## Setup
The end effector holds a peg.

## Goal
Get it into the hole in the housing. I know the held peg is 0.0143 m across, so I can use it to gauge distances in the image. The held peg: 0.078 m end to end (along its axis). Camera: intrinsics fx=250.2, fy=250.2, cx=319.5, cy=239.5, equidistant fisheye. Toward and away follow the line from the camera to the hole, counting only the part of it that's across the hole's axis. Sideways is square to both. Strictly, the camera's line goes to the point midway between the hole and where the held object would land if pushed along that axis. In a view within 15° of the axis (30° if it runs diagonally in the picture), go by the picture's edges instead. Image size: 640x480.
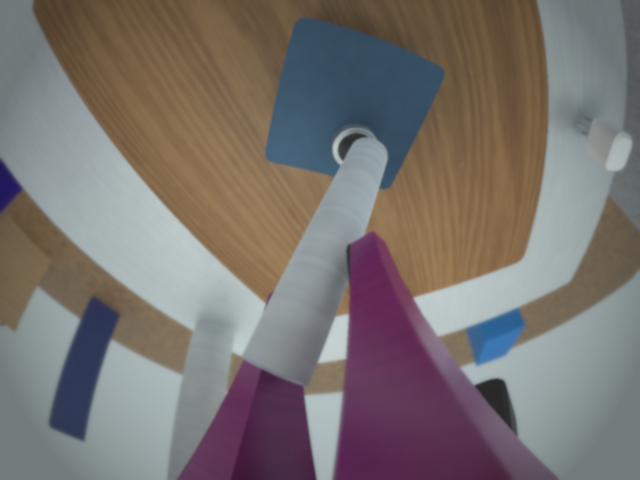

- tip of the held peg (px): (368, 154)
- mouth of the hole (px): (355, 149)
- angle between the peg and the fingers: 22°
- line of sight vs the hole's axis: 25°
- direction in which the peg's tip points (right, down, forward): [0.35, -0.74, 0.57]
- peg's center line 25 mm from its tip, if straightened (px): (382, 191)
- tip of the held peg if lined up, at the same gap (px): (358, 160)
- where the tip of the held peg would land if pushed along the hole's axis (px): (364, 144)
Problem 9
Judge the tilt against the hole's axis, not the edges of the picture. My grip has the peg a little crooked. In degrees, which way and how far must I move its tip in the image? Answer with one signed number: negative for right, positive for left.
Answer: 22°
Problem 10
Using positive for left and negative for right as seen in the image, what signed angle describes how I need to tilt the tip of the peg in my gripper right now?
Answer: 22°
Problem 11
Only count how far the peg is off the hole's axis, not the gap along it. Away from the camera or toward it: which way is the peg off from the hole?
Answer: toward
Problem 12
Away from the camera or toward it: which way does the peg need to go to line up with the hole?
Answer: away
